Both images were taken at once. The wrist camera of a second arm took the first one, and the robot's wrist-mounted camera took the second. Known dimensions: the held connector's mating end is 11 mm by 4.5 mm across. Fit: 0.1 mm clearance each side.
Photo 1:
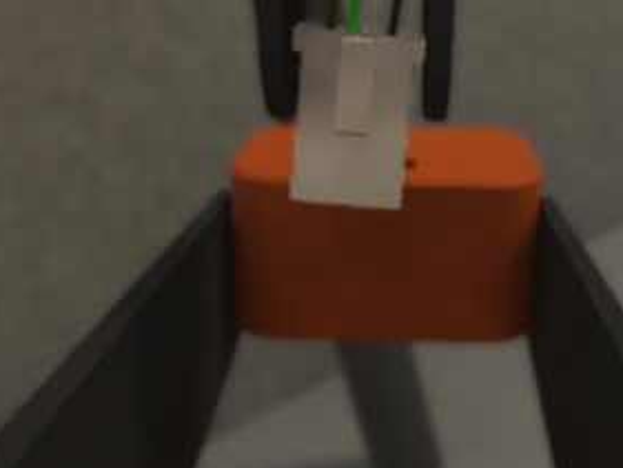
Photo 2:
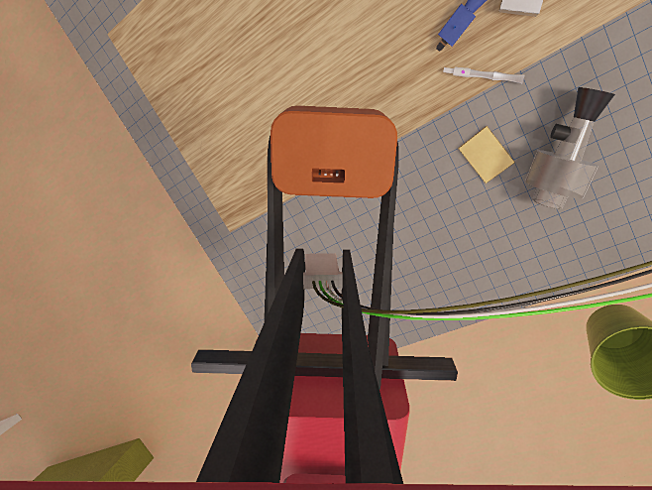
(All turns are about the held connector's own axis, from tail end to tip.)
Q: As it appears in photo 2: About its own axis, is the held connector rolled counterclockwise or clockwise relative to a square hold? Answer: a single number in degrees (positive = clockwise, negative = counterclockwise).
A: 0
